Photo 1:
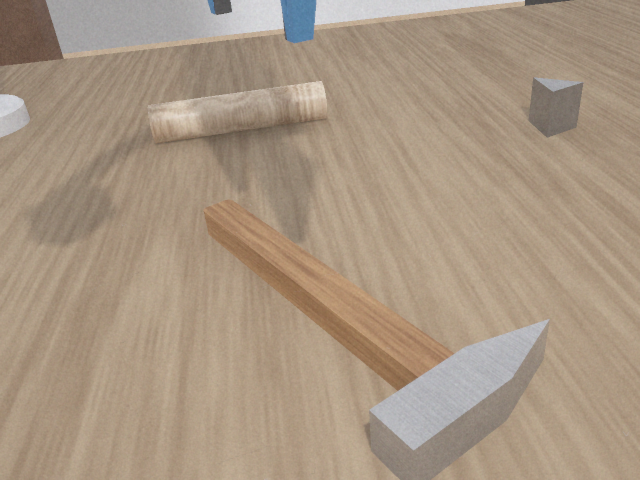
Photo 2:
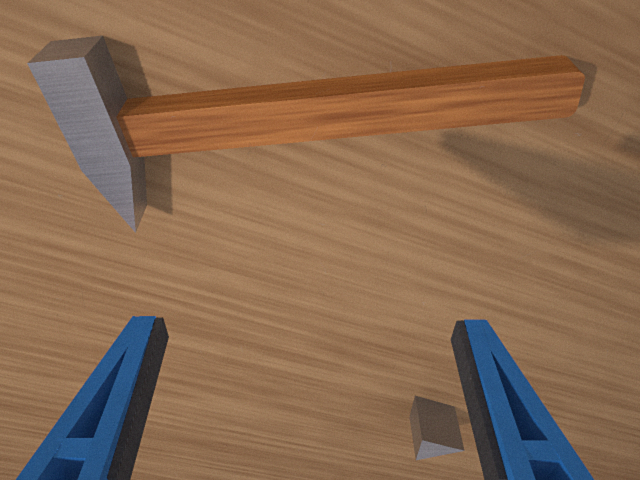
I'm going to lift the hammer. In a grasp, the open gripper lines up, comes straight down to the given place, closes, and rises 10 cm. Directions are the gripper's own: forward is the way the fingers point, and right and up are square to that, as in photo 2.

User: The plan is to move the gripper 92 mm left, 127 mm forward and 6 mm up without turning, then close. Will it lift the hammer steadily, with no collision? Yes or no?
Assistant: Yes

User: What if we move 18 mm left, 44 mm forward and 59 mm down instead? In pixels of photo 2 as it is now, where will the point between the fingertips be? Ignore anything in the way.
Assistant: (261, 331)

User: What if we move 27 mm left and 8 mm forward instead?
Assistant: (190, 297)
